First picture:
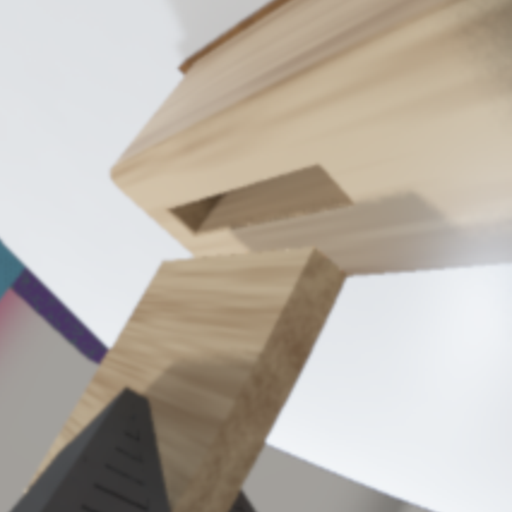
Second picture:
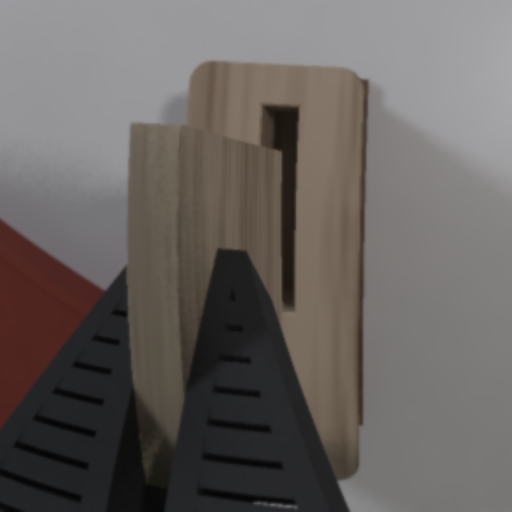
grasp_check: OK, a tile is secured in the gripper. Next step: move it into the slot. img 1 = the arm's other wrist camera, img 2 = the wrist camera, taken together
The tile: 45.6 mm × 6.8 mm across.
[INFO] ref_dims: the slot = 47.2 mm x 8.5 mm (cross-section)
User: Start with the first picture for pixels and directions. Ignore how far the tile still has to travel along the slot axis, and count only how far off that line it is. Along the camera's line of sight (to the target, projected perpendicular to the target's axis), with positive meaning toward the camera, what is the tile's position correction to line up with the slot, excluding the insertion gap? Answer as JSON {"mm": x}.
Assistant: {"mm": -8.1}
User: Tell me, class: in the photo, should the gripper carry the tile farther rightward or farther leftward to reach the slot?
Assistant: It should carry it farther leftward.
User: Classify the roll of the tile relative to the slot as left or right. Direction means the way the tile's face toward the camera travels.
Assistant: Left
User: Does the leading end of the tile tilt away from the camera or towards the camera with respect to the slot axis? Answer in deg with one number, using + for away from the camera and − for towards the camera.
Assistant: -5
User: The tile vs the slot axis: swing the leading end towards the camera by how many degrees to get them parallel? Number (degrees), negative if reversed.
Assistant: -5
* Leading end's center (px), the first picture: [238, 265]
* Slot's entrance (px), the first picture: [244, 207]
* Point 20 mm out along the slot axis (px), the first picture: [187, 296]
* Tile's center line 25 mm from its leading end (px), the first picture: [160, 405]
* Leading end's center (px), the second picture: [265, 263]
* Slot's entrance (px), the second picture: [276, 211]
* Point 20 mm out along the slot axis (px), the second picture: [262, 222]
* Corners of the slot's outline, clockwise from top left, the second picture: [262, 105], [299, 107], [295, 313], [258, 310]
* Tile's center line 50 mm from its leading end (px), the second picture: [165, 314]
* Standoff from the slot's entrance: 13.9 mm
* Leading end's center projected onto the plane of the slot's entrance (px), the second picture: [274, 250]
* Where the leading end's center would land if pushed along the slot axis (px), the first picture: [277, 200]
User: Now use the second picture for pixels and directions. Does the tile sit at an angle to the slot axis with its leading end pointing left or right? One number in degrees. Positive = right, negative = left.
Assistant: +5
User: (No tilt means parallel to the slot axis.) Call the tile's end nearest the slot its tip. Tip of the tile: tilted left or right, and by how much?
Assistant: Right by 5°
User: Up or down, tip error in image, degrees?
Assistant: Down 4°
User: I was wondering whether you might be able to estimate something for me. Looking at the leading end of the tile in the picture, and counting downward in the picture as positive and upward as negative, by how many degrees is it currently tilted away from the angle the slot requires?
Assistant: +4°
